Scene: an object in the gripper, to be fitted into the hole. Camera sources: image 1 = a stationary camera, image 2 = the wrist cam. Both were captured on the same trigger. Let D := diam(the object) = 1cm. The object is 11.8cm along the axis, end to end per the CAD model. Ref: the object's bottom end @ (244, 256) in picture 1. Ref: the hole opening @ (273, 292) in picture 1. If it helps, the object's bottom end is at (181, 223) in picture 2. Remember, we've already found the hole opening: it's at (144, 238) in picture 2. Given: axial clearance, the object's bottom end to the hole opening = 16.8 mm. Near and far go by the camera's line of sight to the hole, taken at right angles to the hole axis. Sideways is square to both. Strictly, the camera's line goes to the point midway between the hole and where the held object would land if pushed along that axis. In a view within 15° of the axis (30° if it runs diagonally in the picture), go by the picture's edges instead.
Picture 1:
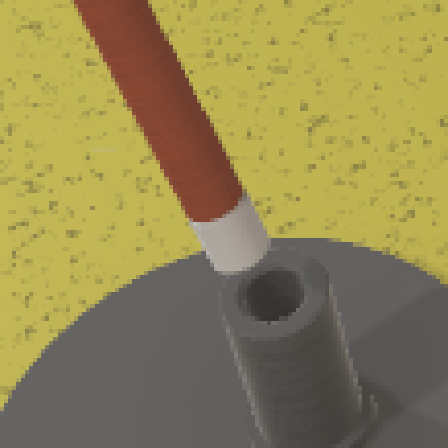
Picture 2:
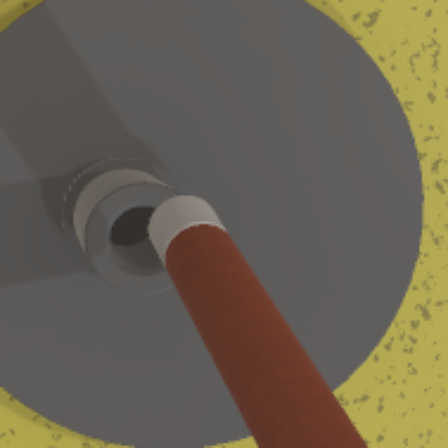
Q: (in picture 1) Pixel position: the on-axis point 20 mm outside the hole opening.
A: (250, 216)

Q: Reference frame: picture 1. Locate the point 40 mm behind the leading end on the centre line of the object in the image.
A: (142, 63)

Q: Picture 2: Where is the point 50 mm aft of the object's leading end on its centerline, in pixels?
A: (281, 395)

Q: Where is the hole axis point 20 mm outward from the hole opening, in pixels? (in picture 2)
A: (158, 255)

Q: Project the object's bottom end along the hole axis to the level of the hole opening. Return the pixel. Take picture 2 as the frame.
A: (167, 212)

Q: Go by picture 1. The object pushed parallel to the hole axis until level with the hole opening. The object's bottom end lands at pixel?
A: (263, 319)

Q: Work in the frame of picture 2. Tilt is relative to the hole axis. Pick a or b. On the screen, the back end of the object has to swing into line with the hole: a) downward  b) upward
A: b

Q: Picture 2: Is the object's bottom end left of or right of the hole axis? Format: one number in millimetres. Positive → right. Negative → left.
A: 3.7

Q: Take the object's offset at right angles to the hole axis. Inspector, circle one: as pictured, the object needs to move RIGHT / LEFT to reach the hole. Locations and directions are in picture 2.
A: Left

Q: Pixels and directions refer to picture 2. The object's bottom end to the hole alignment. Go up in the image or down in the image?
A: down

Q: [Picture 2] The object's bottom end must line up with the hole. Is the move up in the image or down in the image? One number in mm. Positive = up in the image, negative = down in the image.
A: -4.2

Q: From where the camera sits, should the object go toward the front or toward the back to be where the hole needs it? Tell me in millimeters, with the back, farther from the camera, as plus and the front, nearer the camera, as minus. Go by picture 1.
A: +4.8 mm
